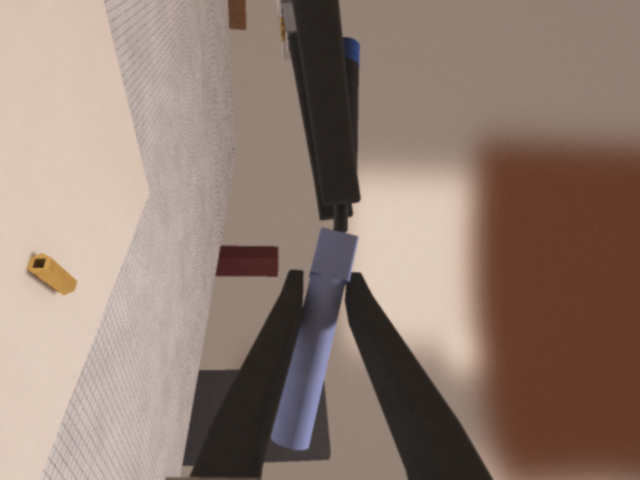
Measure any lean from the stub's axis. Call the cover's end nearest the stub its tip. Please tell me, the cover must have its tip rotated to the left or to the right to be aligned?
To the left.
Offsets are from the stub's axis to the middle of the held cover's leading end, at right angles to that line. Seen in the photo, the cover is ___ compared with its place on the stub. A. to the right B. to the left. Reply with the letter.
B
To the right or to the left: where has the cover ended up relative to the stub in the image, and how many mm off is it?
To the left, 1 mm
